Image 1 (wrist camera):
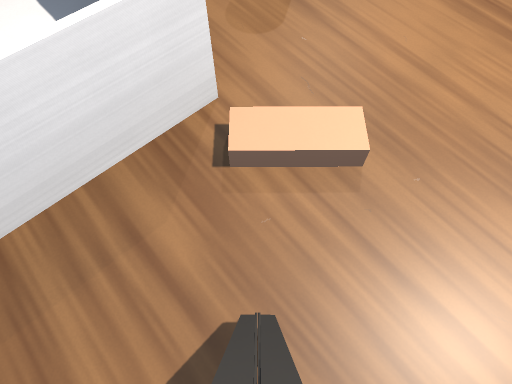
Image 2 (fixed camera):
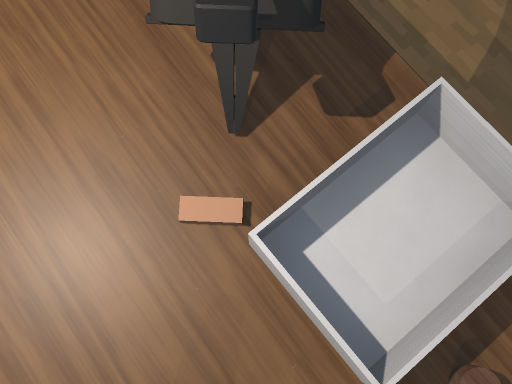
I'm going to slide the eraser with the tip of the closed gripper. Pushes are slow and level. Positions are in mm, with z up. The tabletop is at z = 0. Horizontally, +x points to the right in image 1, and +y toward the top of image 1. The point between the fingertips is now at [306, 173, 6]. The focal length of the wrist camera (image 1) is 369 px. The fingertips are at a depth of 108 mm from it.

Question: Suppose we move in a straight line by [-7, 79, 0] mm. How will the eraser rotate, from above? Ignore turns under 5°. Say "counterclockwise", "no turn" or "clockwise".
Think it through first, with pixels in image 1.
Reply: The push goes from [257, 325] to [239, 114].
In image 1, it goes mostly up.
The center of mass is at [296, 136].
The push's line passes left of the center of mass.
Pushing up, left of the center of mass, turns it clockwise.
Answer: clockwise
